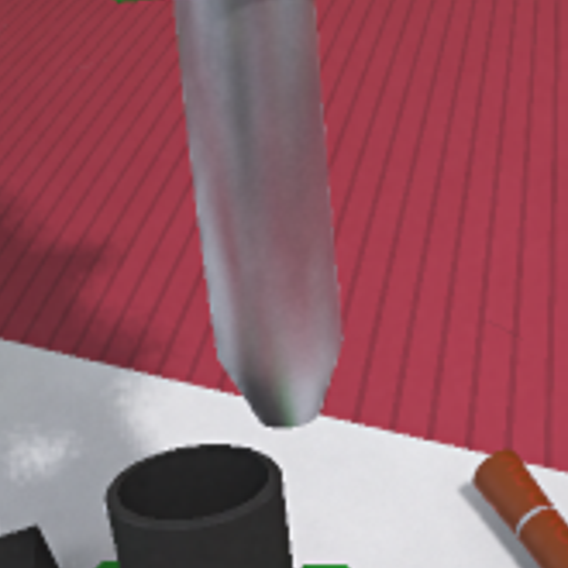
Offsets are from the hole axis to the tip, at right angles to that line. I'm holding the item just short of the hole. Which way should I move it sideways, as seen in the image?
Left.
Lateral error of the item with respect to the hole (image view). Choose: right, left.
Right
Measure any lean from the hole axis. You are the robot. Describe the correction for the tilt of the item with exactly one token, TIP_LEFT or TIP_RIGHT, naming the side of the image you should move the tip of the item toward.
TIP_LEFT
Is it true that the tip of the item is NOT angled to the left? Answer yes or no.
yes
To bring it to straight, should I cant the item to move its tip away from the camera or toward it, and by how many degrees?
Tip toward the camera, 2.6°
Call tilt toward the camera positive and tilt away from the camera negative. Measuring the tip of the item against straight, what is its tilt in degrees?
-2.6°
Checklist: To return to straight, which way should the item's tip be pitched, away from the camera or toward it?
The tip should be pitched 2.6° toward the camera.
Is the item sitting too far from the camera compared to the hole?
Yes
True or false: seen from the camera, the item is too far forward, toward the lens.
False
